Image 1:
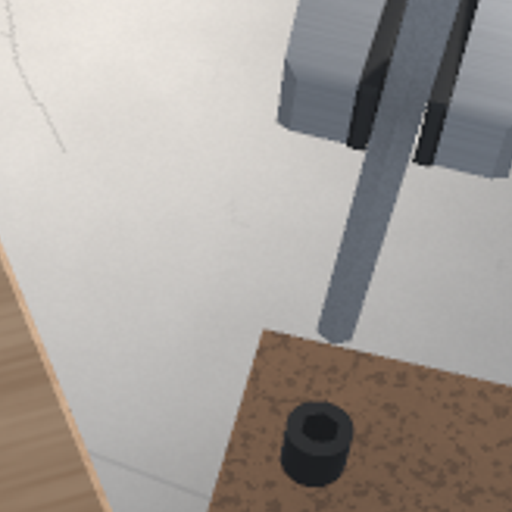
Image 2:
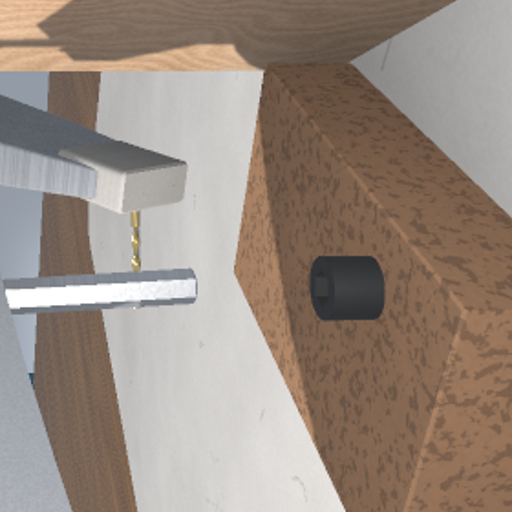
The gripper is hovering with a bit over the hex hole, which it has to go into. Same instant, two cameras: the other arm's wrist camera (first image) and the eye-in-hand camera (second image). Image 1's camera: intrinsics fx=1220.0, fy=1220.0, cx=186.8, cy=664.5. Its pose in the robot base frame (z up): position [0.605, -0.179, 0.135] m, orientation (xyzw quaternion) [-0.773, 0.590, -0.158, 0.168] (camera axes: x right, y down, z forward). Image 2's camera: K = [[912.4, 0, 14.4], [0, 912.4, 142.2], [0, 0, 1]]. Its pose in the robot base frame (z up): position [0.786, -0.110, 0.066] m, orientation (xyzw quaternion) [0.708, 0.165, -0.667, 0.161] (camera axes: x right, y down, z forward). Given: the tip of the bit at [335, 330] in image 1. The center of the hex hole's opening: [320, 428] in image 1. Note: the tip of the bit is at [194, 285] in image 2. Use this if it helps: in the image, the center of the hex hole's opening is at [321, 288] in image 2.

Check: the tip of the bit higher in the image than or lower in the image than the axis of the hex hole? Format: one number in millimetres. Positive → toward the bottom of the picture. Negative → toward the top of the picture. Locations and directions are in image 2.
-1

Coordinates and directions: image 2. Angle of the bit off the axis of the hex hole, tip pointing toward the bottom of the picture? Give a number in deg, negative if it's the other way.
-2

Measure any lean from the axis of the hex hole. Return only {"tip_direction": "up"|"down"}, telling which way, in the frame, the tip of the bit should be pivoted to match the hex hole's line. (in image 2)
{"tip_direction": "down"}

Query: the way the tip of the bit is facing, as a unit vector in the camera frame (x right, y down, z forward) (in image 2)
[1.00, -0.05, 0.04]

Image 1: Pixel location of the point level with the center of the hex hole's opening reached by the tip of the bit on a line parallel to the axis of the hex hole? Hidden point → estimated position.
[314, 426]

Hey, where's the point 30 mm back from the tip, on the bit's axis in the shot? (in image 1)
[410, 80]

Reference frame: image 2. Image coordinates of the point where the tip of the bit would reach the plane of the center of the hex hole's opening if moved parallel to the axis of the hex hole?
[322, 283]

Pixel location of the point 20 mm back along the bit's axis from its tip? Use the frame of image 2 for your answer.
[32, 295]

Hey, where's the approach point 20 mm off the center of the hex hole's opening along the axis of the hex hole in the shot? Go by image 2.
[162, 291]

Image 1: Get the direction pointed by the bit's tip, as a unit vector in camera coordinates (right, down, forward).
[-0.09, 0.43, 0.90]

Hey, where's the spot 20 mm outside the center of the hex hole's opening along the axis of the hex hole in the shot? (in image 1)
[348, 305]
